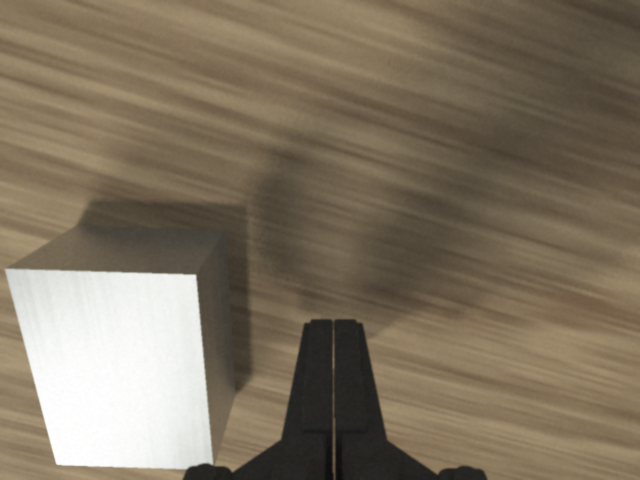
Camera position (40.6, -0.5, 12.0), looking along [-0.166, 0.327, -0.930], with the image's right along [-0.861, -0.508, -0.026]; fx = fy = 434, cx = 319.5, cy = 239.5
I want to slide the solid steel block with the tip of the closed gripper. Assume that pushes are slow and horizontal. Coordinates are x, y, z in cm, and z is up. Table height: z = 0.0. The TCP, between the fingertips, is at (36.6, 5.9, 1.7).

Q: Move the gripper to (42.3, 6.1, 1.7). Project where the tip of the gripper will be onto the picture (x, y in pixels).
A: (147, 267)

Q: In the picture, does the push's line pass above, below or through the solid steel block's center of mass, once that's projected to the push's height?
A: Above it

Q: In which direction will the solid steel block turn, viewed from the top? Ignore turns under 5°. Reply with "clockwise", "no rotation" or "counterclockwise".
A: counterclockwise

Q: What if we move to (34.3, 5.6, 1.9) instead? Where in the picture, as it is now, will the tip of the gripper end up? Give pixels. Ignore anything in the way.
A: (410, 386)
